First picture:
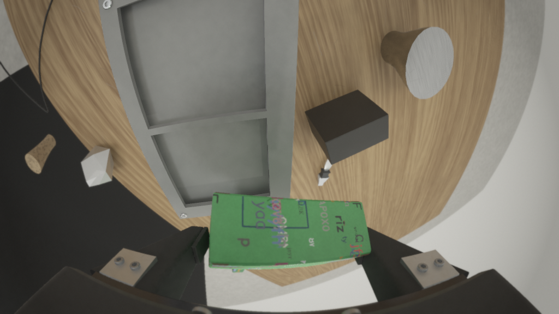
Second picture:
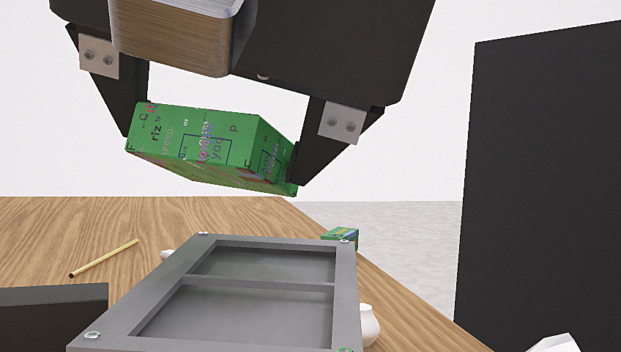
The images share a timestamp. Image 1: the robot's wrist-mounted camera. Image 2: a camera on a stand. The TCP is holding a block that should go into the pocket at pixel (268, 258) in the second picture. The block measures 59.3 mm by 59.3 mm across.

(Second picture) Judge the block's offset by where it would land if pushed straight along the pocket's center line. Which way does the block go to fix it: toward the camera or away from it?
Toward the camera, 7.5 mm.
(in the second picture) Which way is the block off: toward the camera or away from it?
Away from the camera, 7.5 mm.
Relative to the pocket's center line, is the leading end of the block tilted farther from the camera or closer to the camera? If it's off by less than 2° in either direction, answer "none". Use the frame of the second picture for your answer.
closer
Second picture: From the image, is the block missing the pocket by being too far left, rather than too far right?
Yes
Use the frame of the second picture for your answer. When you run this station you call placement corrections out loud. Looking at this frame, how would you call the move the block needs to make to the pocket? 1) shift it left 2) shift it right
2
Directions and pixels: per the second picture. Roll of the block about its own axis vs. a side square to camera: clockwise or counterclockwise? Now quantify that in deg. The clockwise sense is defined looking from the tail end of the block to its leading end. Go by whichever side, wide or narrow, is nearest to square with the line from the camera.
clockwise, 29.0°
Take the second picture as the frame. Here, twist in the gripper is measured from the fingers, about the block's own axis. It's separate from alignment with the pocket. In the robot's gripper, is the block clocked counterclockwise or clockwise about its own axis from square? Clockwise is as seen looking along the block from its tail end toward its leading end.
clockwise
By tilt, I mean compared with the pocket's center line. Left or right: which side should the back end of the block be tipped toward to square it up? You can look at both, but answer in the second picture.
Left
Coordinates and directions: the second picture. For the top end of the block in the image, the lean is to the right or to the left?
right
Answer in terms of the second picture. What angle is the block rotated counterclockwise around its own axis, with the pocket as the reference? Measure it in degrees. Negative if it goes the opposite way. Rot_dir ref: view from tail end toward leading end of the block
-16.9
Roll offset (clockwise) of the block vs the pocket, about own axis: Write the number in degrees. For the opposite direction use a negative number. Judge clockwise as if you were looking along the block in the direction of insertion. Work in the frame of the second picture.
16.9
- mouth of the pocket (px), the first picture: (217,170)
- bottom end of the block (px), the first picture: (273,219)
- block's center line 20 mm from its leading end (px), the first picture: (275,260)
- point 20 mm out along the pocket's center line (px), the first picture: (217,197)
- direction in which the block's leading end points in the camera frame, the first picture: [-0.06, -0.85, 0.52]
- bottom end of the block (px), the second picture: (215,176)
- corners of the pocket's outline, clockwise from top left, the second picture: (216,239), (336,246), (334,282), (184,273)
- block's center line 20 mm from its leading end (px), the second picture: (225,134)
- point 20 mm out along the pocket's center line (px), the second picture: (270,215)
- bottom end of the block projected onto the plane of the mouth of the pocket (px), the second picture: (213,253)
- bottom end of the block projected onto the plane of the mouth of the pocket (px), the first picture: (261,168)
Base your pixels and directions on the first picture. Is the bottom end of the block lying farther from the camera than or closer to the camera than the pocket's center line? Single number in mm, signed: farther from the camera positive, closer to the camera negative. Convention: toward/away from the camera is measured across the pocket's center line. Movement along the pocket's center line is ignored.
1.7
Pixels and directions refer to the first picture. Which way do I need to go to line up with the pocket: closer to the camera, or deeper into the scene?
Closer to the camera.
